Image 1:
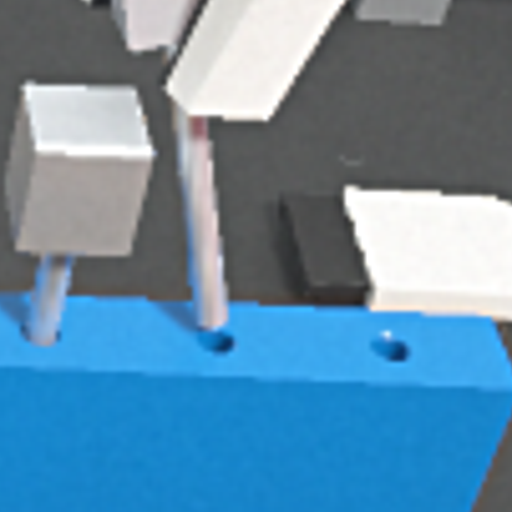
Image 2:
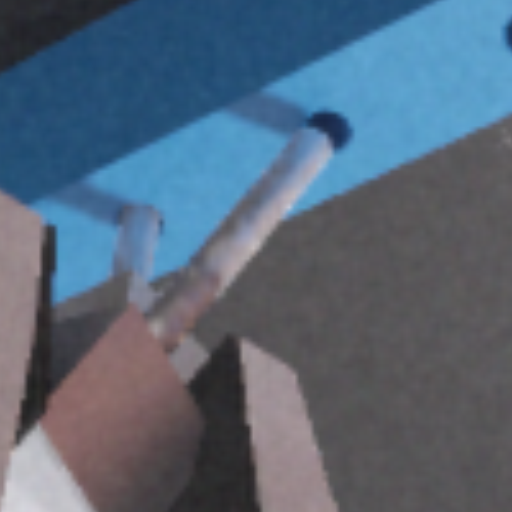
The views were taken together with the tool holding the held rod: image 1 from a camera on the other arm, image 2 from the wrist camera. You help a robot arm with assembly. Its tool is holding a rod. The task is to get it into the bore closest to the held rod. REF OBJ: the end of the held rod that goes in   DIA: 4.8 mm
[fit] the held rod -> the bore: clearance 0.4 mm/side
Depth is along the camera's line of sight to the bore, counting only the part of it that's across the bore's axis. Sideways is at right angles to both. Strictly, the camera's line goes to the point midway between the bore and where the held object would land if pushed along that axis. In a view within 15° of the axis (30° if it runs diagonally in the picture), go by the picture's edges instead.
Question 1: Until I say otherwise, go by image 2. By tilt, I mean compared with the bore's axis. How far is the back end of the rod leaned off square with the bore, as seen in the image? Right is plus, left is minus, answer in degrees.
-21°

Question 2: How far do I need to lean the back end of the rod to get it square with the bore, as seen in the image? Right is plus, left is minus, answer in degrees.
21°

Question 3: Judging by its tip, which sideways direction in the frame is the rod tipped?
Right

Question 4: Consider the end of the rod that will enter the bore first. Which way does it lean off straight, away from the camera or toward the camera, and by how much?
Away from the camera, 4°

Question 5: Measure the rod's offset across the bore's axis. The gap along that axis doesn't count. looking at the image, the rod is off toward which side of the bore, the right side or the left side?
the left side

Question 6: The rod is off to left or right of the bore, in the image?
Left
